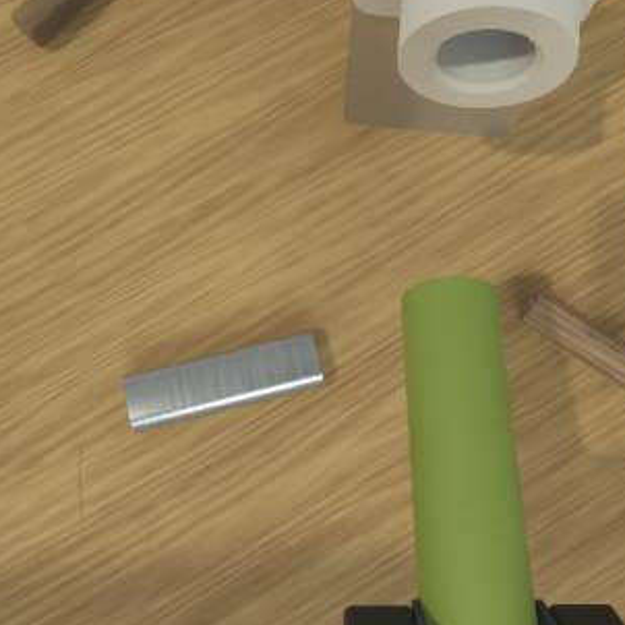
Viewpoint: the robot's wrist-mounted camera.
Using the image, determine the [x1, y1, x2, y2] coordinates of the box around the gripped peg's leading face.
[401, 275, 496, 317]
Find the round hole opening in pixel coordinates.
[484, 63]
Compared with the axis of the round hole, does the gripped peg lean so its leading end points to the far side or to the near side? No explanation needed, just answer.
Far side
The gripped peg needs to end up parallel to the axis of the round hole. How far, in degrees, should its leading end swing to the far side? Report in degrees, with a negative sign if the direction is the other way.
-13
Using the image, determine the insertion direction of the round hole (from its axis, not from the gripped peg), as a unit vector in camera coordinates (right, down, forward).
[0.10, -0.98, 0.16]
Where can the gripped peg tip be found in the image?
[448, 298]
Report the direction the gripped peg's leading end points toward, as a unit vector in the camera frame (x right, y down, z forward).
[-0.01, -0.92, 0.39]
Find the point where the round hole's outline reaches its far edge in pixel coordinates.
[482, 89]
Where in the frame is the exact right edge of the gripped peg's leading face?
[496, 294]
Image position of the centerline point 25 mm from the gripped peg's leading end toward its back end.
[459, 421]
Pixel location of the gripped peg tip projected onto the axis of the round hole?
[470, 293]
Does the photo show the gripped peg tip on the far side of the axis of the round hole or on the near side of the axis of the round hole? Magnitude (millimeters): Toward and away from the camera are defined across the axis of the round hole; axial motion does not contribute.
Far side, 4.9 mm
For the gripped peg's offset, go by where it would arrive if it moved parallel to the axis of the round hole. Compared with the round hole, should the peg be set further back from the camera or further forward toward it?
Further forward
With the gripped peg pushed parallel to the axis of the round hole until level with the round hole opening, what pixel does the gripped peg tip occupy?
[463, 77]
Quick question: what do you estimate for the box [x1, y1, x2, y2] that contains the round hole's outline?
[435, 33, 535, 89]
